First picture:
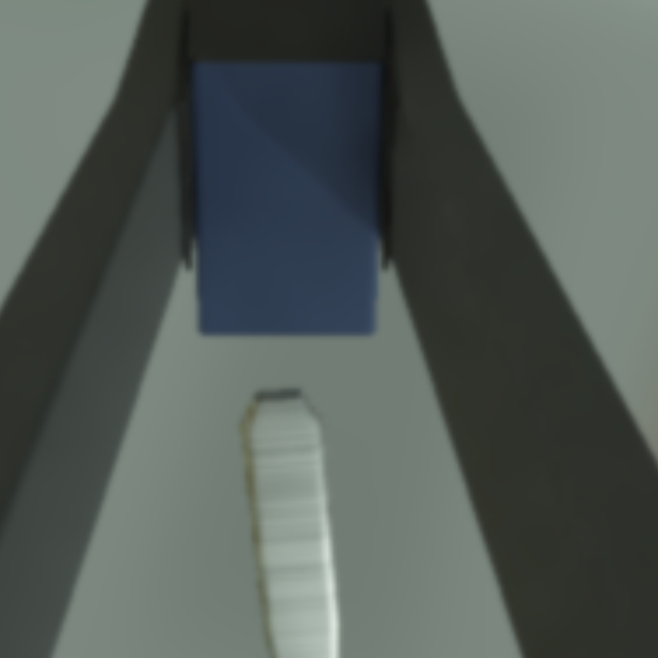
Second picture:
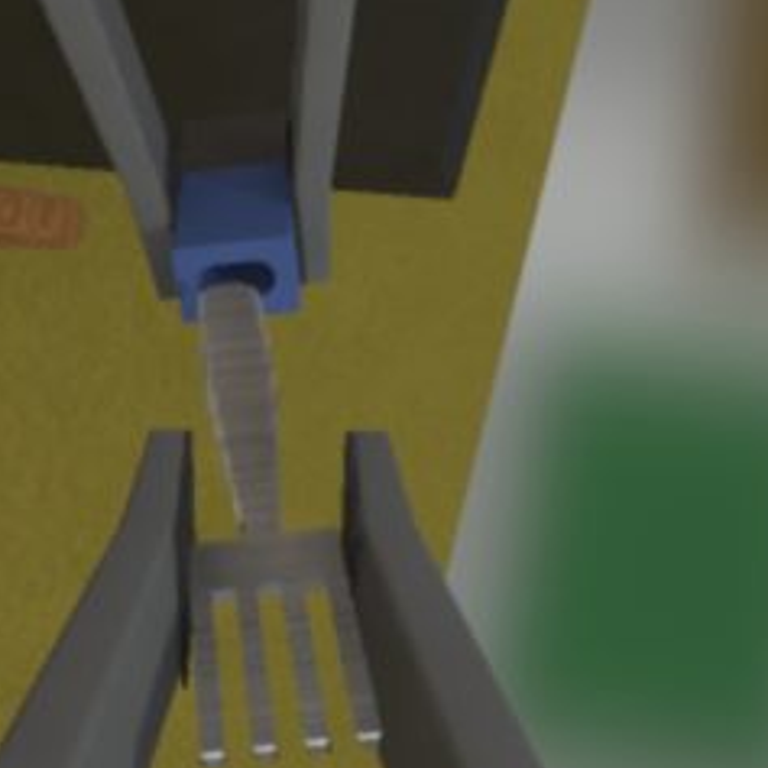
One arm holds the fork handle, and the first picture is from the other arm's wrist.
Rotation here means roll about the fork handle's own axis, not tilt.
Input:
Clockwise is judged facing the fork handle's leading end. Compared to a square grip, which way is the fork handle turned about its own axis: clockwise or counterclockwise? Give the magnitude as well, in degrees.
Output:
clockwise, 5°
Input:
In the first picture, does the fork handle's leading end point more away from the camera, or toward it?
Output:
toward
